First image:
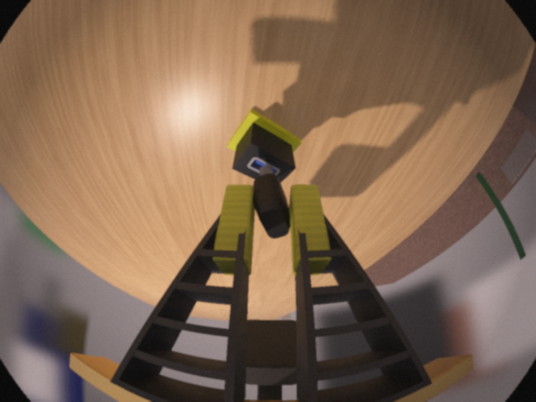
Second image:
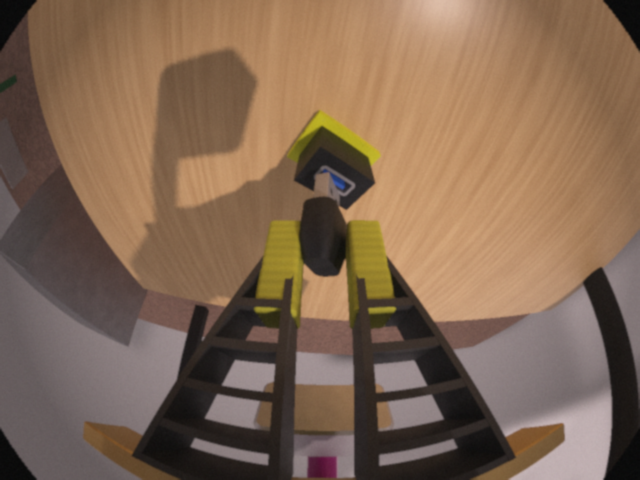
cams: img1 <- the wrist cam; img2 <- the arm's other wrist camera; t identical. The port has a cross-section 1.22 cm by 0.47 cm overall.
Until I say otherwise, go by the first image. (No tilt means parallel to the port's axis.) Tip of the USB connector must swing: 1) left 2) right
2

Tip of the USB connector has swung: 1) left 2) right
1

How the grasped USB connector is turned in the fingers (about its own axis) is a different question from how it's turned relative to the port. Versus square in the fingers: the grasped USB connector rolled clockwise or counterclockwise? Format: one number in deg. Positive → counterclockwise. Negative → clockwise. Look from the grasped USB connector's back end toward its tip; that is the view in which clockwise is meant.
19

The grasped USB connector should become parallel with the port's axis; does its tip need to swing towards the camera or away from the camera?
towards

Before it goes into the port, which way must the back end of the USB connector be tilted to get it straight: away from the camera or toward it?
The back end must be tilted 12° away from the camera.

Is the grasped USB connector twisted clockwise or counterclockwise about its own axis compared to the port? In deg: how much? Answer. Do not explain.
clockwise, 36 deg

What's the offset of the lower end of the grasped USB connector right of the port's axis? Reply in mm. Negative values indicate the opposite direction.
2

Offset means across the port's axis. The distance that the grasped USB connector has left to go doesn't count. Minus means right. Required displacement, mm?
2 mm

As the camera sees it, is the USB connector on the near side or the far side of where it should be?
the far side

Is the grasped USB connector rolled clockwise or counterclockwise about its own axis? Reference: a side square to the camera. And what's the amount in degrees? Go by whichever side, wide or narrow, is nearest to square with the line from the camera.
counterclockwise, 14 deg
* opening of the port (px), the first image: [263, 168]
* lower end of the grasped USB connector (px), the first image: [269, 176]
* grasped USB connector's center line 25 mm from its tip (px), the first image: [273, 215]
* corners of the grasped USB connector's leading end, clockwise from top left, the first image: [259, 167], [269, 163], [278, 185], [268, 188]
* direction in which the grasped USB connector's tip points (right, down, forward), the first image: [-0.05, -0.62, 0.78]
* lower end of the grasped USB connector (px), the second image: [328, 185]
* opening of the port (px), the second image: [334, 181]
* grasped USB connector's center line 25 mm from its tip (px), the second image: [323, 252]
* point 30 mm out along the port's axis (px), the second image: [336, 248]
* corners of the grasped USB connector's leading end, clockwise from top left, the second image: [315, 174], [329, 171], [339, 195], [327, 197]
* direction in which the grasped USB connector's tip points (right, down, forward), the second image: [0.08, -0.87, 0.48]
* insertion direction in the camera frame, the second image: [0.03, -0.76, 0.65]
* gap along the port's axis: 4 mm
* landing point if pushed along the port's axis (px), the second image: [328, 178]
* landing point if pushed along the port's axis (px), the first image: [268, 170]

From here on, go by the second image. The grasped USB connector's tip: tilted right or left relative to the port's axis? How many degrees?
right, 3 deg
